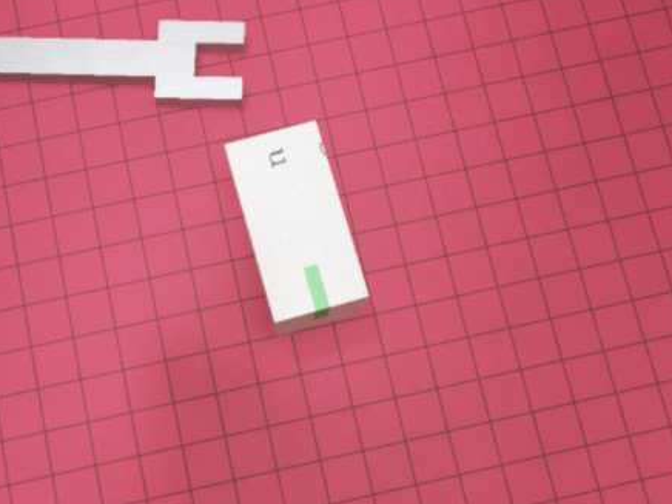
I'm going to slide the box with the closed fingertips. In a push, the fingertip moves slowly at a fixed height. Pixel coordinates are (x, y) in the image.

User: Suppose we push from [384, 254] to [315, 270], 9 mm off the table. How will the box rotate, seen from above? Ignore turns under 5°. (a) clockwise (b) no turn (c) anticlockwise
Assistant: a
